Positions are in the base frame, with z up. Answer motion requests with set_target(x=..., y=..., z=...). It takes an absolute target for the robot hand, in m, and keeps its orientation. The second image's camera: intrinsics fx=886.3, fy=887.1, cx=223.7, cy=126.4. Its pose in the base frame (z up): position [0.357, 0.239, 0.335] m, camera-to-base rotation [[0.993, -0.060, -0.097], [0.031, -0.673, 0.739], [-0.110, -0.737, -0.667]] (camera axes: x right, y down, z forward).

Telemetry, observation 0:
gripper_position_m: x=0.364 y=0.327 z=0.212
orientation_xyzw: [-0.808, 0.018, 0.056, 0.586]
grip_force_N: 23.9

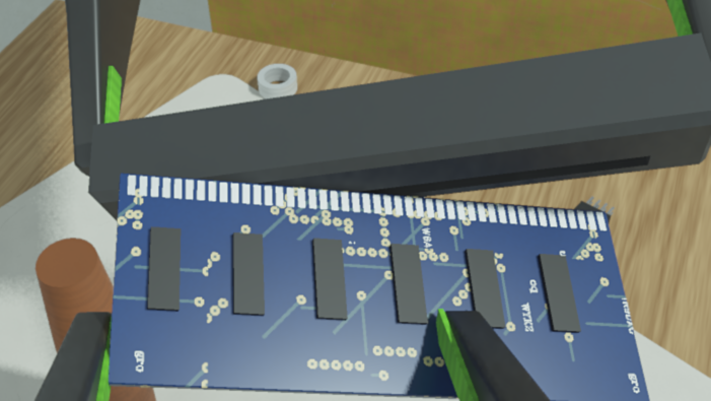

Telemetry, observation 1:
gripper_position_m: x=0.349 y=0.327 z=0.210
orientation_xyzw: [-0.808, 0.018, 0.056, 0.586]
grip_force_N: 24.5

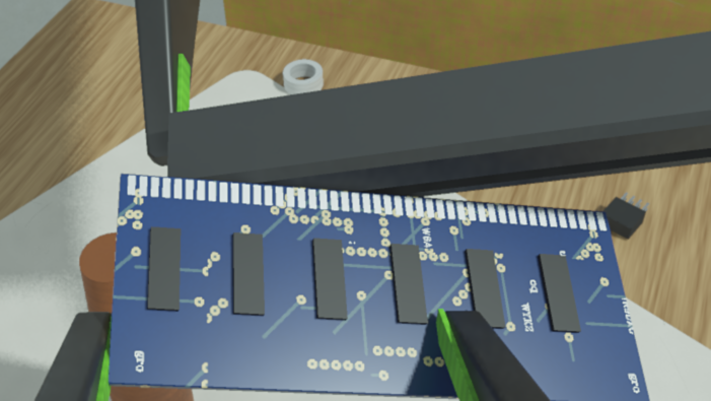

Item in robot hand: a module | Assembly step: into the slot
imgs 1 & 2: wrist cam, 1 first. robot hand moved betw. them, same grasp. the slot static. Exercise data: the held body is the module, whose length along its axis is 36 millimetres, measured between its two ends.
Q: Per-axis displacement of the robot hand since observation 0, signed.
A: x=-0.015 y=0.000 z=-0.002
